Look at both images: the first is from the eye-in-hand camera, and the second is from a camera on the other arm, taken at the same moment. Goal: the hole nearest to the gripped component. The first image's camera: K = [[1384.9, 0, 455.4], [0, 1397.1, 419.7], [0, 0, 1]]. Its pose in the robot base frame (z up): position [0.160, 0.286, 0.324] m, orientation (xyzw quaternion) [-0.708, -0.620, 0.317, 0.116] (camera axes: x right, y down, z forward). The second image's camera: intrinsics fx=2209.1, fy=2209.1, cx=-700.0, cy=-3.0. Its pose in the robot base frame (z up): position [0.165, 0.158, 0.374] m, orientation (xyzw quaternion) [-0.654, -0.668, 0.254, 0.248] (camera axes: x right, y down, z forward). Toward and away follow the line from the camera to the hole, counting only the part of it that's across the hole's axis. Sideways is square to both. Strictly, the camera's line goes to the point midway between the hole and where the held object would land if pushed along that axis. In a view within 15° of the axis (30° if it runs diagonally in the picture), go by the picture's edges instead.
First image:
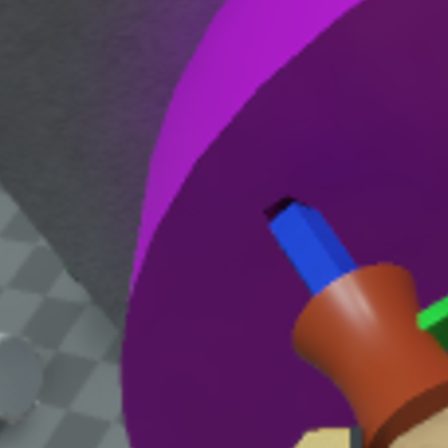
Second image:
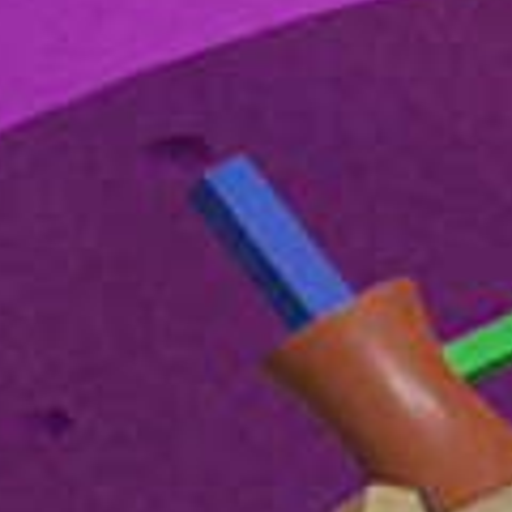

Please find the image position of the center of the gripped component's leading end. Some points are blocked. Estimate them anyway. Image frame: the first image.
(293, 223)

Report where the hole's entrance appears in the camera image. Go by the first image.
(290, 216)

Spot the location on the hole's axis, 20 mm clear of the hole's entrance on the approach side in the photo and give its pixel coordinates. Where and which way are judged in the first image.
(281, 348)

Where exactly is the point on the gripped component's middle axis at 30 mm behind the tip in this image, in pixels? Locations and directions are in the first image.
(416, 406)

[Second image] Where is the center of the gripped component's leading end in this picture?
(216, 175)

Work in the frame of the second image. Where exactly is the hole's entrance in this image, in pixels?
(174, 155)

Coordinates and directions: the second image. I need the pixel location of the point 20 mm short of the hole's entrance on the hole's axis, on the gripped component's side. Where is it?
(229, 344)

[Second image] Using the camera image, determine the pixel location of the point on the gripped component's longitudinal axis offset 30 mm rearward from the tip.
(447, 471)

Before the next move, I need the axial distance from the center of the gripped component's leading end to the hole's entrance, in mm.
4.3 mm

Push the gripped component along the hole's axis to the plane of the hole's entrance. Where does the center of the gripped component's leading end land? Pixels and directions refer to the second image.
(204, 136)

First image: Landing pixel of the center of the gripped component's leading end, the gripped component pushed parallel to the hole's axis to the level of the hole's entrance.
(294, 196)

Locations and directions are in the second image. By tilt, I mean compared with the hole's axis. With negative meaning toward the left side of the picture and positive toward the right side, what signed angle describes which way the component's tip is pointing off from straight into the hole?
-20°

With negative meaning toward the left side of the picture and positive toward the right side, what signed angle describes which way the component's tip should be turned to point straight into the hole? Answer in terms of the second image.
+20°

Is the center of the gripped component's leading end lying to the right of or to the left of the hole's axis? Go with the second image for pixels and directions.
right

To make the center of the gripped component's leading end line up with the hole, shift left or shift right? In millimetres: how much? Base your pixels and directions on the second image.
left, 2.9 mm

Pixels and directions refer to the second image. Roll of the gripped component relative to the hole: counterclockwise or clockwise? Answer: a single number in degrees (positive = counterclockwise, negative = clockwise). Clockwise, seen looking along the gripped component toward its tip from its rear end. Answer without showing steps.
-5

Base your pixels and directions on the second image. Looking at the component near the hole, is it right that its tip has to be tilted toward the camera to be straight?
No

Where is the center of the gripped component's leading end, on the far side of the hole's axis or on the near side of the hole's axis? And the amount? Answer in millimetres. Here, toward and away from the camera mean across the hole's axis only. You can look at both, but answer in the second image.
near side, 1.9 mm

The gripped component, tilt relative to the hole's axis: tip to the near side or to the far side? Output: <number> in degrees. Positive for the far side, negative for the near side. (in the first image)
+5

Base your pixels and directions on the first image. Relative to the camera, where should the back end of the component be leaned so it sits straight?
Away from the camera
